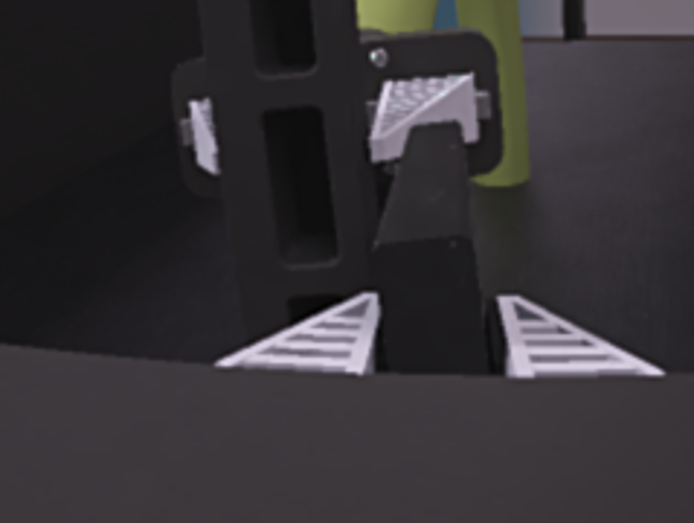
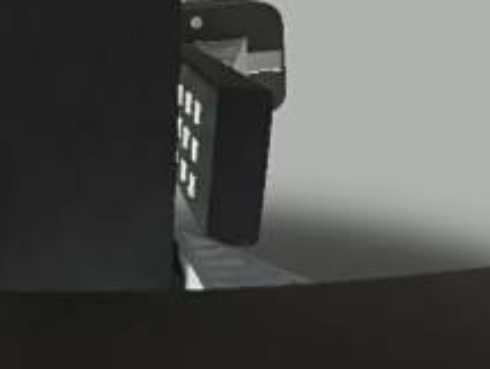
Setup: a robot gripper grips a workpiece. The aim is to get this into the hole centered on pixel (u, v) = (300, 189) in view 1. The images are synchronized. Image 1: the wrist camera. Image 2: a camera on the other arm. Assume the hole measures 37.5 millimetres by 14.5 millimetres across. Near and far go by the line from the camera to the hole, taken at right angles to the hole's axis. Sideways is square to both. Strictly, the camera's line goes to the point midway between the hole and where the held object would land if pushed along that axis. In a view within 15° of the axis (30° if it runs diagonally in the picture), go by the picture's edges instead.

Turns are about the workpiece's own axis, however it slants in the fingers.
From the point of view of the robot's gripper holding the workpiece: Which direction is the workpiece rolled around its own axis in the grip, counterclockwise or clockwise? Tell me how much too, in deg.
counterclockwise, 8.0 degrees

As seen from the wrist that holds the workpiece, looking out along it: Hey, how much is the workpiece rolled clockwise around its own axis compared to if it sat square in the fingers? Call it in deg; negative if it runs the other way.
-8.0
